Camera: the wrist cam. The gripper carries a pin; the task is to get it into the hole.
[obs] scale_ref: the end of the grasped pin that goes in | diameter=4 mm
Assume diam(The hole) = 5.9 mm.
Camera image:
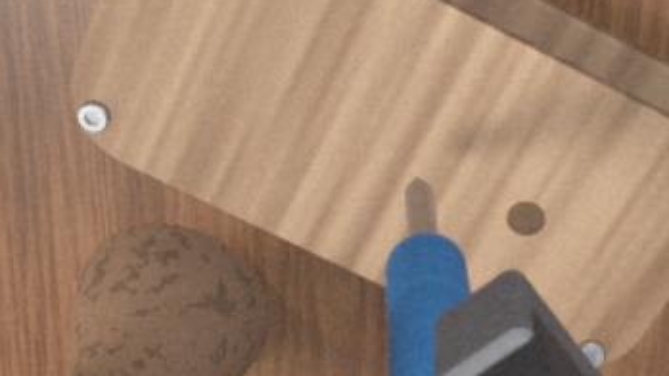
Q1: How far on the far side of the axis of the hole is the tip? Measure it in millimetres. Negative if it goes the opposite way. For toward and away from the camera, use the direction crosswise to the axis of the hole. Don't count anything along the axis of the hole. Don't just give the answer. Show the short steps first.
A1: Tip at (417, 178), hole at (526, 218)
Gap along the axis ≈ 8.4 mm
Pushed straight in, it lands at (423, 152)
Its miss has a component of 48.8 px closer to the camera
Scale that way ≈ 5.93 px/mm
Offset = 48.8 / 5.93 = 8.2 mm
Final answer: -8.2
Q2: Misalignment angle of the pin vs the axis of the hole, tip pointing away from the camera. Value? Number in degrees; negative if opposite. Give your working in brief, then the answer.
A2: Tip at (417, 178)
30 mm back along its center line: (425, 264)
If it were straight, that would be at (390, 289)
The difference has a component of 27.4 px closer to the camera
At about 6.91 px/mm, that's 27.4 / 6.91 = 4.0 mm
Its back end leans asin(4.0 / 30) = 8° that way, so its tip points farther from the camera
Final answer: +8
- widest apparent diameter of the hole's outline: 39 px
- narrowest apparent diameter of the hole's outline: 34 px
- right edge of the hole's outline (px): (545, 221)
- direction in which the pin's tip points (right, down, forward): [-0.05, -0.38, 0.92]
